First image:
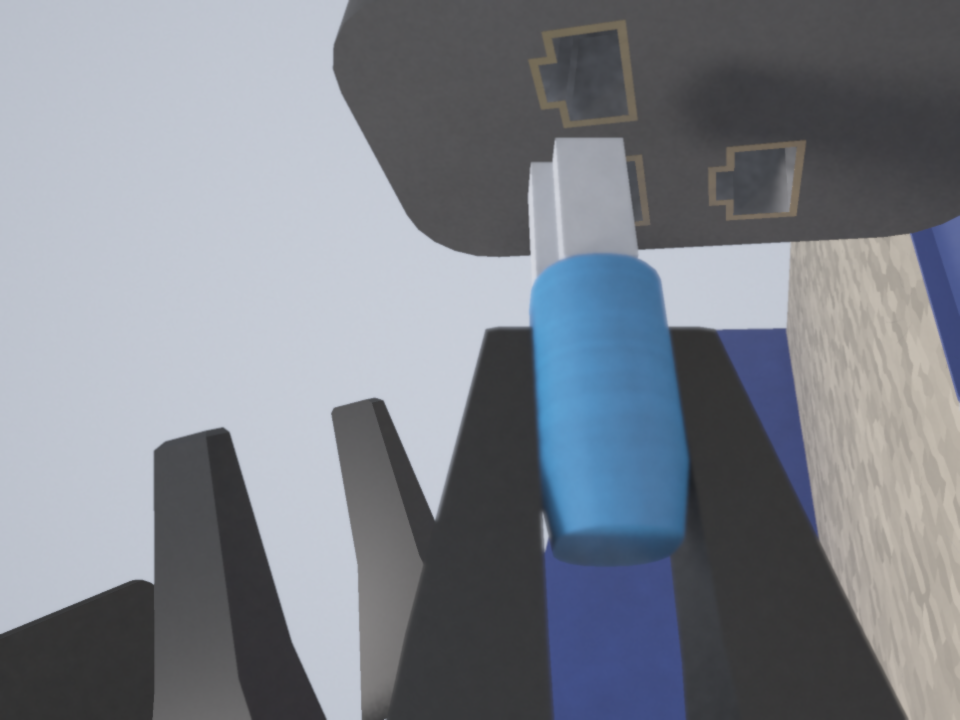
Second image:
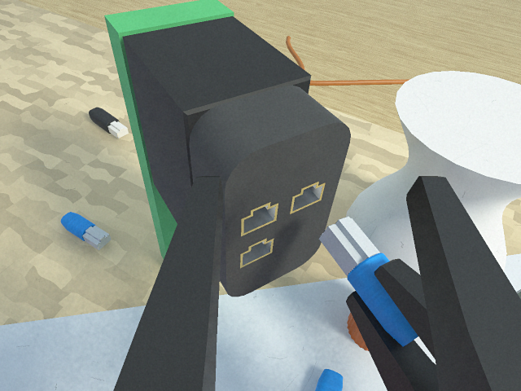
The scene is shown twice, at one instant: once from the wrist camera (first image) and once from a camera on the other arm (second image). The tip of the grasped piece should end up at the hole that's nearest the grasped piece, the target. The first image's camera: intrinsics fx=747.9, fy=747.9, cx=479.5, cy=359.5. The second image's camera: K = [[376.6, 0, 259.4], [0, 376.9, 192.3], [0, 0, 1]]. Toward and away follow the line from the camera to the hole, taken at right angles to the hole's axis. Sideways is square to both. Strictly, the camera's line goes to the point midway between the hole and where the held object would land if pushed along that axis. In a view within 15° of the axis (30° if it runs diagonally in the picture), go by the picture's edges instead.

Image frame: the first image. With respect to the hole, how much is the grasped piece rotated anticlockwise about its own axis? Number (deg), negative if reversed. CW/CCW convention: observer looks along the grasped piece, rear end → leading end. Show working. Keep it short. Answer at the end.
Across its leading end, its midline runs from [540, 178] to [623, 178]
Matched to the hole, that would run from [540, 186] to [624, 170]
So it's rolled about 16° clockwise
Answer: -16
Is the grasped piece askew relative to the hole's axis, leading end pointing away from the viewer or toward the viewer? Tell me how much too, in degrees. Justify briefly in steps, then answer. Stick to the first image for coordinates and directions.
If it were straight, the grasped piece would be seen about 48° from end-on
It's seen about 47° from end-on
Its rear end leans 48 - 47 = 1° toward the viewer, so its leading end points away from the viewer
Answer: Away, 1°
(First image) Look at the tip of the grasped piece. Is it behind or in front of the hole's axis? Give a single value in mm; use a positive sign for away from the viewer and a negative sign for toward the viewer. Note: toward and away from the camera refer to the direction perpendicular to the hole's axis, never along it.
0.0
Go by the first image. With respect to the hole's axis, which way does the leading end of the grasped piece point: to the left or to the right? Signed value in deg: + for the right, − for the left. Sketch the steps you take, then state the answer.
Leading end at [581, 178]
30 mm back along its center line: [606, 440]
If it were straight, that would be at [555, 442]
The difference has a component of 49.9 px to the right
At about 11.79 px/mm, that's 49.9 / 11.79 = 4.2 mm
Its rear end leans asin(4.2 / 30) = 8° that way, so its leading end points to the left
Answer: -8
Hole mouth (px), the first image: [592, 78]
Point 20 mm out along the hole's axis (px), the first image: [578, 214]
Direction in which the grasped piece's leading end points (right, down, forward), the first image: [0.00, -0.86, 0.50]
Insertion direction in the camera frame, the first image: [0.14, -0.87, 0.47]
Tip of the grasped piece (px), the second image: [335, 227]
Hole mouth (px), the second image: [307, 198]
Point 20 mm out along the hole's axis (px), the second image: [344, 238]
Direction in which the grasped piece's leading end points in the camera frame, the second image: [-0.51, -0.73, 0.46]
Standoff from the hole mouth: 15.1 mm
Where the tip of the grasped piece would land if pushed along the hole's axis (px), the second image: [307, 198]
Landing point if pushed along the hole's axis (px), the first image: [592, 77]
